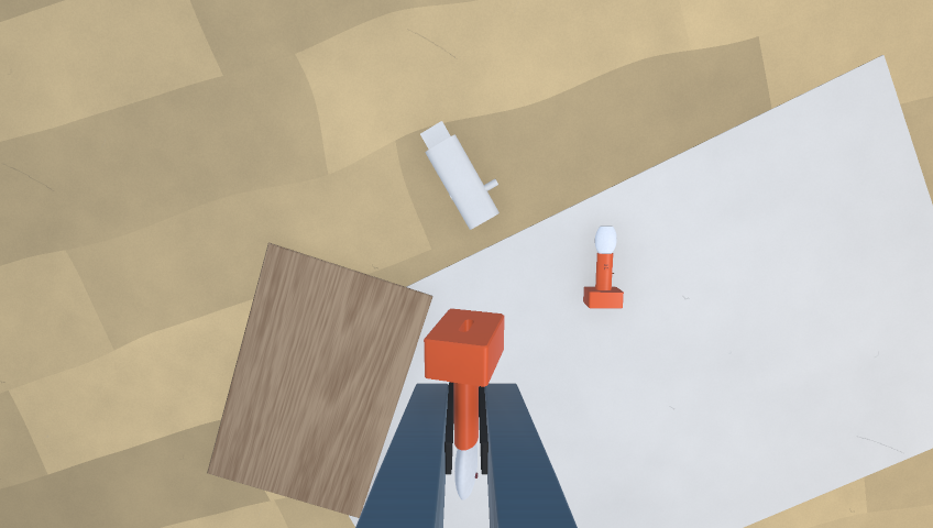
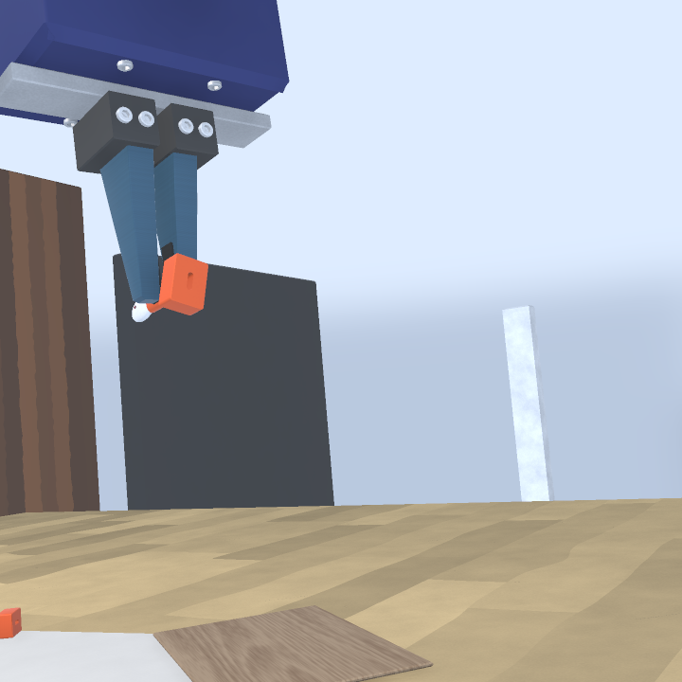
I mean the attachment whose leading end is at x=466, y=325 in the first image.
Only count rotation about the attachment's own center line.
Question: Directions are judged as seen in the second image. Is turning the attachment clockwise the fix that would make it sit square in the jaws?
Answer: No

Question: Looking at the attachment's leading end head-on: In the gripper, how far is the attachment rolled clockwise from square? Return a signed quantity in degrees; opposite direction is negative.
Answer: 15

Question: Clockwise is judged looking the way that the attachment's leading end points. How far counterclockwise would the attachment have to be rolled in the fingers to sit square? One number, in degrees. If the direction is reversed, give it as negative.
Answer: -15
